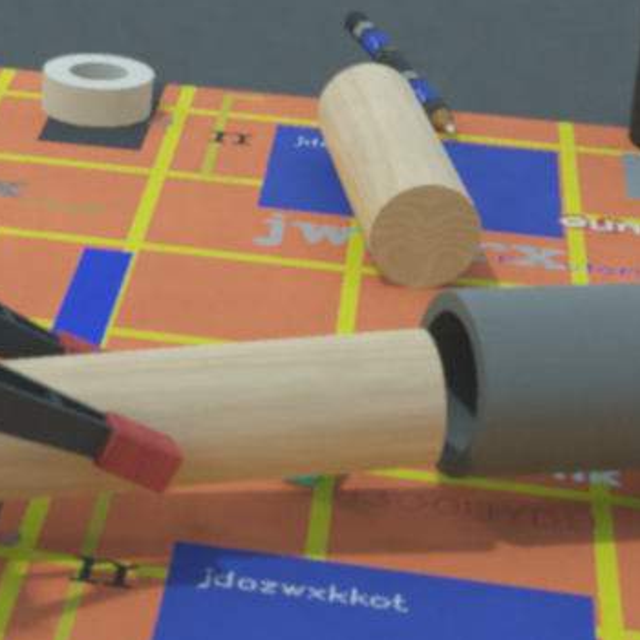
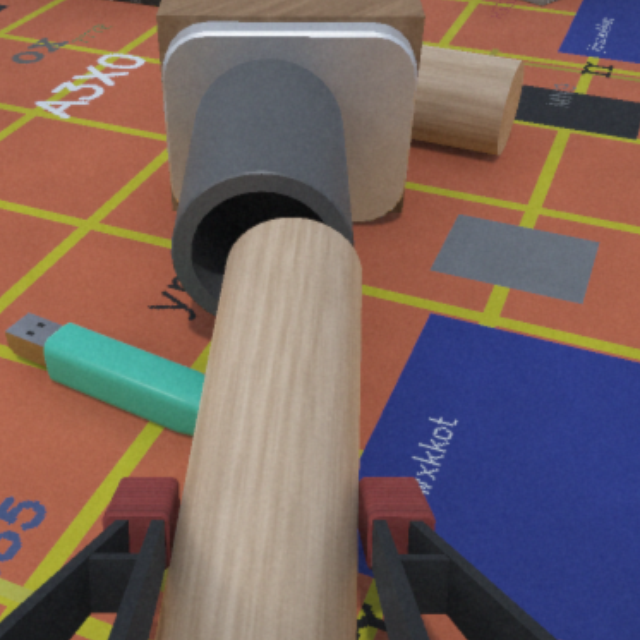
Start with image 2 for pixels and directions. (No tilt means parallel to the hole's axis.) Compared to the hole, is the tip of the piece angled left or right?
Right.
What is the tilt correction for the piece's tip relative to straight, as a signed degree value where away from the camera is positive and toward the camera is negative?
+4°
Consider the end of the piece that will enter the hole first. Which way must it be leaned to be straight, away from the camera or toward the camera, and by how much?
Away from the camera, 4°
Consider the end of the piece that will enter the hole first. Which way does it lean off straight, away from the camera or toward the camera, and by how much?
Toward the camera, 4°
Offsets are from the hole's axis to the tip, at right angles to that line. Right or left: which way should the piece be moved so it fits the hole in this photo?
left
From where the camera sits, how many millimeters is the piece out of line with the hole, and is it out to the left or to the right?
6.5 mm, to the right
